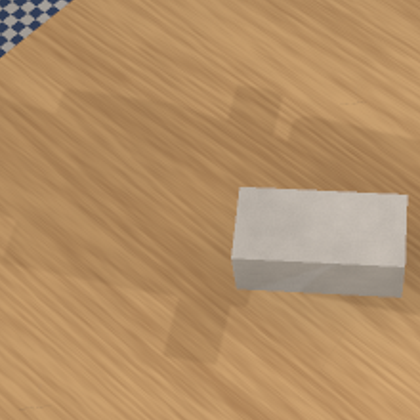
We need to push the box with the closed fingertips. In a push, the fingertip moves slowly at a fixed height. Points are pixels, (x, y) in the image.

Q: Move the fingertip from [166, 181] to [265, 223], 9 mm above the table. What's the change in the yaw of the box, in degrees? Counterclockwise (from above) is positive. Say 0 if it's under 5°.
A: 0
